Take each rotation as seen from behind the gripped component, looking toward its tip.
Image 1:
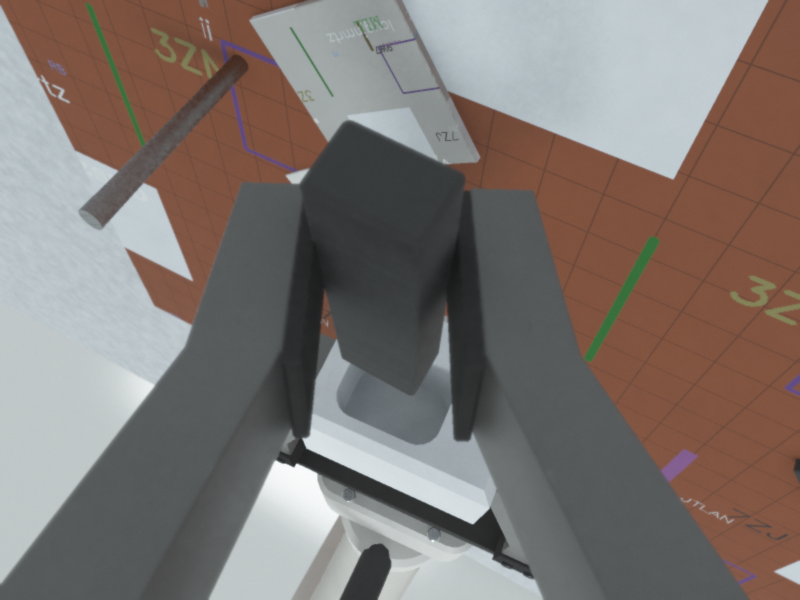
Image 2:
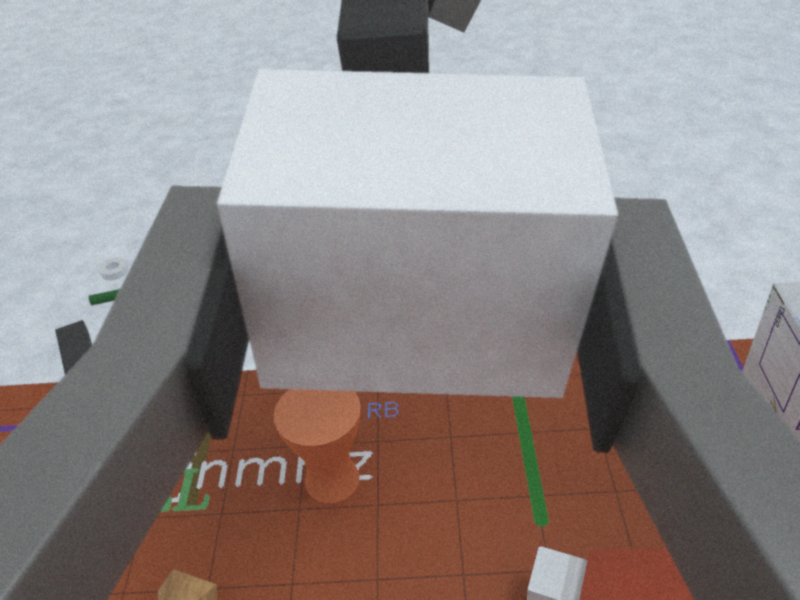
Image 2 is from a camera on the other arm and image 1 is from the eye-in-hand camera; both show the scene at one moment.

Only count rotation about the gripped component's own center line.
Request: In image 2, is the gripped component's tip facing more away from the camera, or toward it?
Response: Toward
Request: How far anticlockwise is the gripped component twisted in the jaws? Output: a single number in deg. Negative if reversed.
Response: -29
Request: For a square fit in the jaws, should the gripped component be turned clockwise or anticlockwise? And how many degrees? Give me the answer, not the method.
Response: 29° anticlockwise
